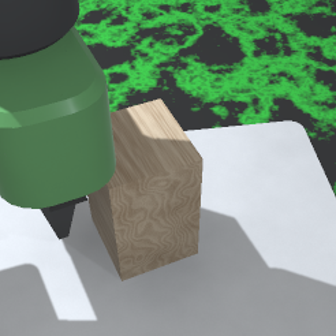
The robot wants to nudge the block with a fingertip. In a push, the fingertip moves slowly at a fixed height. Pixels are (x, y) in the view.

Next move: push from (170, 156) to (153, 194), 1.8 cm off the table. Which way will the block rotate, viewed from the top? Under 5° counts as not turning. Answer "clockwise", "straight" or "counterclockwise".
straight
